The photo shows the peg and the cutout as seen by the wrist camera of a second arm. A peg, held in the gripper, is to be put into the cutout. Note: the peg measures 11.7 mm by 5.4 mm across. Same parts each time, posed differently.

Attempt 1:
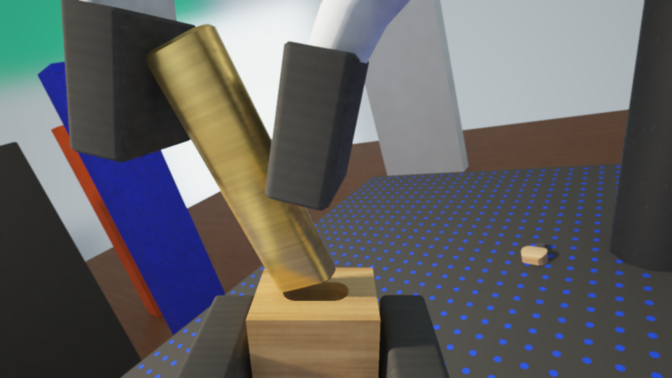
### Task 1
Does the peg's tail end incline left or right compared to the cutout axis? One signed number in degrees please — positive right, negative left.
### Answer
-22
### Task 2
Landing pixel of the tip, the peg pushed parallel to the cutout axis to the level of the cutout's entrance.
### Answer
[307, 290]

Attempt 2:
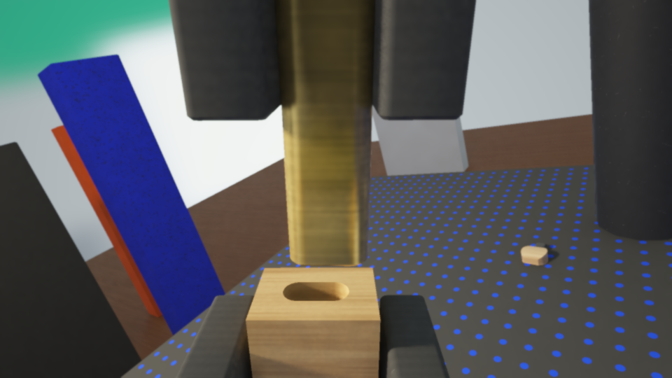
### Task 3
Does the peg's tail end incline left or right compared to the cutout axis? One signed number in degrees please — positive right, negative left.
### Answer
0
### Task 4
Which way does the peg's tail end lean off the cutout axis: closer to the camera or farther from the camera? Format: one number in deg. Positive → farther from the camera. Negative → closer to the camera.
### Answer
-1
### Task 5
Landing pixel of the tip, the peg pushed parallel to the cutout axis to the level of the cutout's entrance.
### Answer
[330, 320]

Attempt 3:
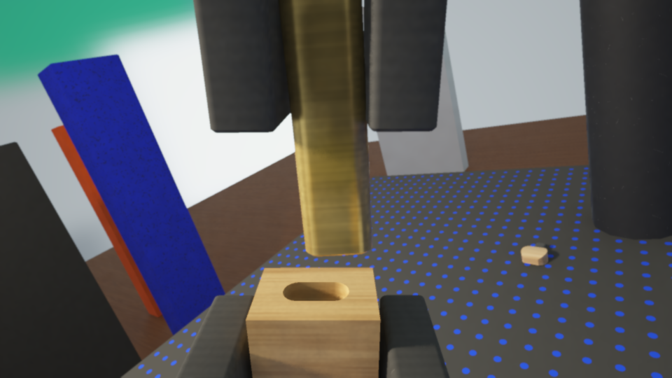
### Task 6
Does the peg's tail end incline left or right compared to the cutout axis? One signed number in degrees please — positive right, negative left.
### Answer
-3
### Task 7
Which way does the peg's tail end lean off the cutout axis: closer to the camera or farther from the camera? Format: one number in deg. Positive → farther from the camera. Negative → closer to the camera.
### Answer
+1
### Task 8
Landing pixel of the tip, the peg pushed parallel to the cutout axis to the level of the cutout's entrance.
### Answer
[339, 289]

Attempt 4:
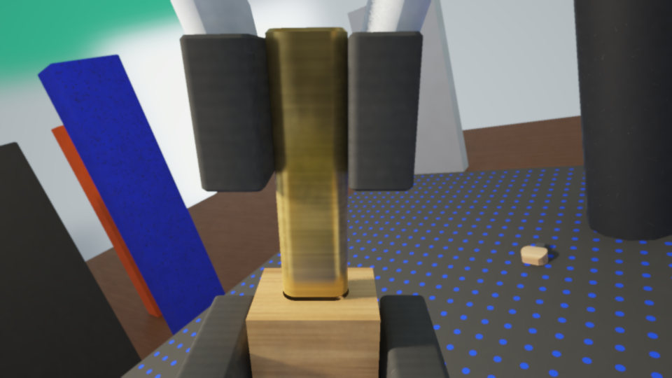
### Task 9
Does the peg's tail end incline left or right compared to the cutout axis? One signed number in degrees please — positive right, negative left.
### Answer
0
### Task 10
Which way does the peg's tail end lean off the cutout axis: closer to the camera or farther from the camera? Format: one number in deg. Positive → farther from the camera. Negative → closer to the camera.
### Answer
0
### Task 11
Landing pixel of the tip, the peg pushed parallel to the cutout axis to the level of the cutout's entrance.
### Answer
[315, 291]

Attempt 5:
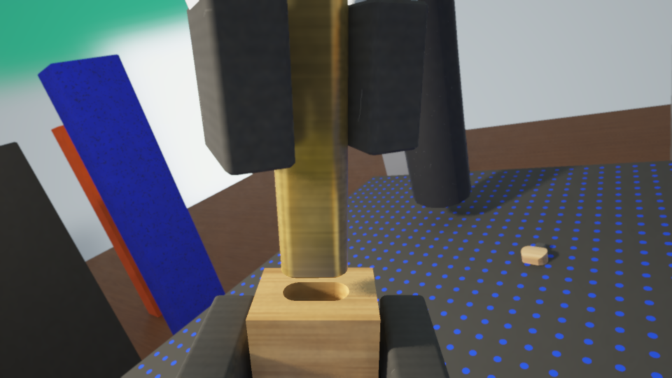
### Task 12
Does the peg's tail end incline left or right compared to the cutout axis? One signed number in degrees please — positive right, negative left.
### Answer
0
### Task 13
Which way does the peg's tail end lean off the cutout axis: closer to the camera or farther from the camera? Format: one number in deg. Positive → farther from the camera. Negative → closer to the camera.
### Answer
0
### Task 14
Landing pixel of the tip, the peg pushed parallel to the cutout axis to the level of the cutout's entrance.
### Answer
[315, 291]

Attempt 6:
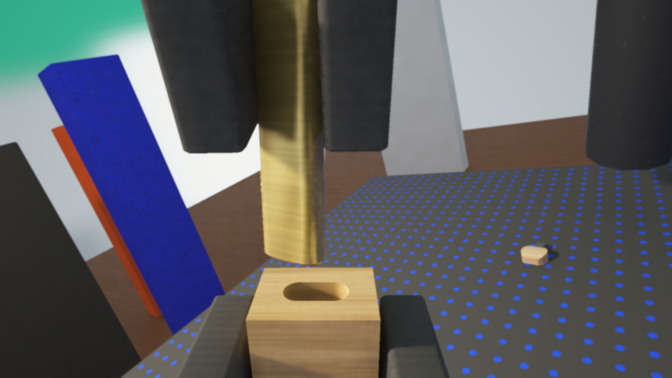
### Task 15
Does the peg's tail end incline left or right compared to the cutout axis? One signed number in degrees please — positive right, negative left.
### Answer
+1
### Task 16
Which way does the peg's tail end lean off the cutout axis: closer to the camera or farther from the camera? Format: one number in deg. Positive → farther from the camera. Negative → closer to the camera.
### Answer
+6
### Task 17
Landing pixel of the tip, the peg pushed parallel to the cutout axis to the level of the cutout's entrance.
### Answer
[296, 292]

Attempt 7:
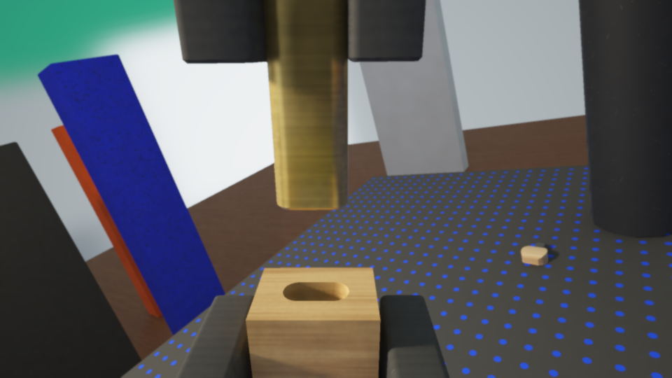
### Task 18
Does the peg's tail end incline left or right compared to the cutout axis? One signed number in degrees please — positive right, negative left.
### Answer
0
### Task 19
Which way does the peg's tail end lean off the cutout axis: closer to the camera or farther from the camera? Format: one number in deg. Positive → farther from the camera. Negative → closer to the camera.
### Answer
0
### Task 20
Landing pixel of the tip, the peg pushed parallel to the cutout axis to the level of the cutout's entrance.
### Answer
[315, 291]

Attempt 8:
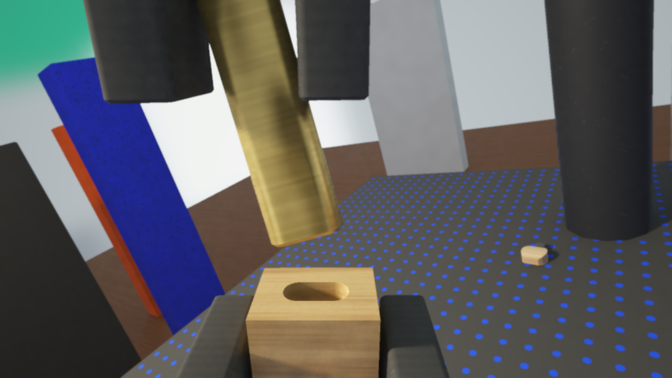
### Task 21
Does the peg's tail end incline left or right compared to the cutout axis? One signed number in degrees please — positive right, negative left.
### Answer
-14
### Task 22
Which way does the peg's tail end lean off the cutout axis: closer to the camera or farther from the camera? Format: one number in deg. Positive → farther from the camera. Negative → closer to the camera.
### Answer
+14
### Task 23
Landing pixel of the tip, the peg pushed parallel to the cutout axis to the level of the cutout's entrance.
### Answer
[311, 307]
